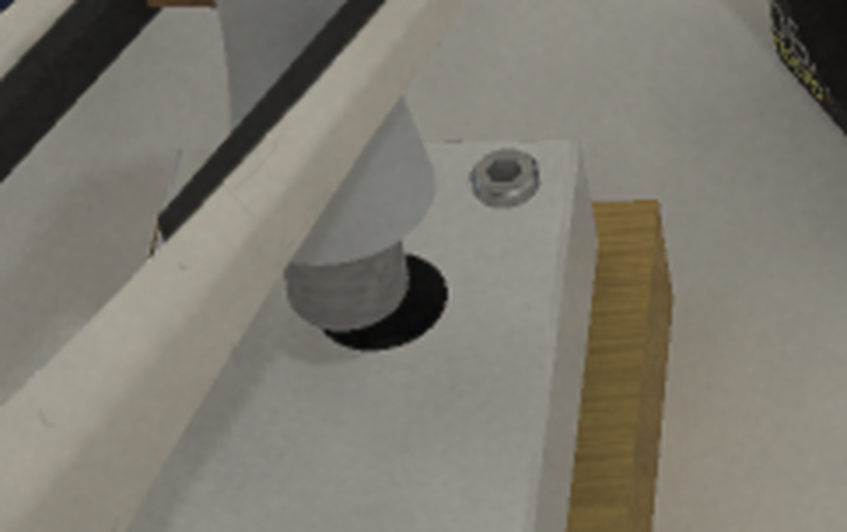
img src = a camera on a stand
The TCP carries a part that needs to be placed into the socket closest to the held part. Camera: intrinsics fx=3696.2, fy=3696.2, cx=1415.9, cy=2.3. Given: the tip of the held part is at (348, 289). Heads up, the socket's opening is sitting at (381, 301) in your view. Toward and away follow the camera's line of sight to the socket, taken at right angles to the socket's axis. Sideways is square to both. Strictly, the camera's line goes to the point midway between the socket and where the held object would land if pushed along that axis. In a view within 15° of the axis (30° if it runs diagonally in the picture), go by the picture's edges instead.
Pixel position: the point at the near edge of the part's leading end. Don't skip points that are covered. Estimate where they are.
(358, 328)
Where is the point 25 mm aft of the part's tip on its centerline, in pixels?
(306, 53)
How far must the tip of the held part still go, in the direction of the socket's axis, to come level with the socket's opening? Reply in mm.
7.7 mm
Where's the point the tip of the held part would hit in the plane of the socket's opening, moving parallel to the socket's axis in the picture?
(364, 352)
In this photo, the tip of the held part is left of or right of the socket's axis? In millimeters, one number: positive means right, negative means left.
-2.2
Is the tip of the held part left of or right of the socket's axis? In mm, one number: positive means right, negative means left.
-2.2
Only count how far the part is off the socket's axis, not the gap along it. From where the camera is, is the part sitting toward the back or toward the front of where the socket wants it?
front
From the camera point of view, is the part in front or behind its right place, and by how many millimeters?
In front, 4.9 mm
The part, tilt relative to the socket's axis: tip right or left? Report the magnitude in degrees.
Left, 3 degrees
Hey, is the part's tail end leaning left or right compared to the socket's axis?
Right
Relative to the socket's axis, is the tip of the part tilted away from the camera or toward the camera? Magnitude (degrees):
Toward, 3 degrees
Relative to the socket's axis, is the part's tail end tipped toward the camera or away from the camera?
Away
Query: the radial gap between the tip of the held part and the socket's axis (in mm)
5.4 mm
